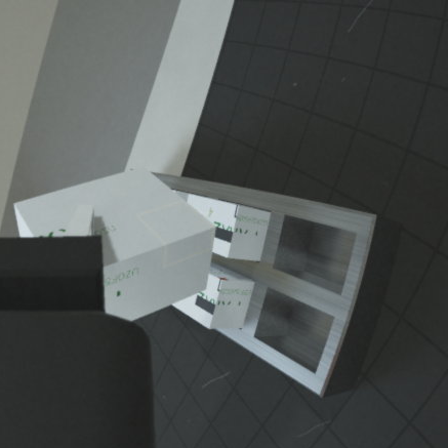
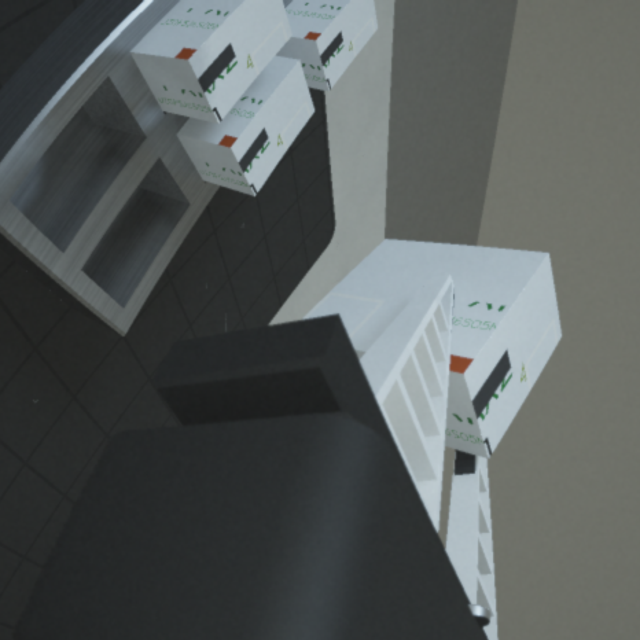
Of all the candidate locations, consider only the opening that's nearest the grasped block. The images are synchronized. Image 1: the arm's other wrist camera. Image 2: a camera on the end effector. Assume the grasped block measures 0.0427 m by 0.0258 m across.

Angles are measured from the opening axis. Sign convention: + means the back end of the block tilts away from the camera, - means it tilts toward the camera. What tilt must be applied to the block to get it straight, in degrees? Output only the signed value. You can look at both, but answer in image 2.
+22
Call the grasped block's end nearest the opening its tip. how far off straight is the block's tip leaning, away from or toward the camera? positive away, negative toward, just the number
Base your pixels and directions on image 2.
+22°
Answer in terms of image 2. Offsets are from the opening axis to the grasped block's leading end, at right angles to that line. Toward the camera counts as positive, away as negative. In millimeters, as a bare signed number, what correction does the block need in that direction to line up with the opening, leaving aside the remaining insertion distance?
2.4
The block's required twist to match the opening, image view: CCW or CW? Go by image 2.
CCW
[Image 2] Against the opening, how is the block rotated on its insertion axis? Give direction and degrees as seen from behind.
Clockwise 21°
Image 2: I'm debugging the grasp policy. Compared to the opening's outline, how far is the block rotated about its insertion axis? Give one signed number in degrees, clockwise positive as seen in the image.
21°
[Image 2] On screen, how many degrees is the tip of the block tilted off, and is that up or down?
8°, down
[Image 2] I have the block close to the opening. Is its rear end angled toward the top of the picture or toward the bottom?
Top
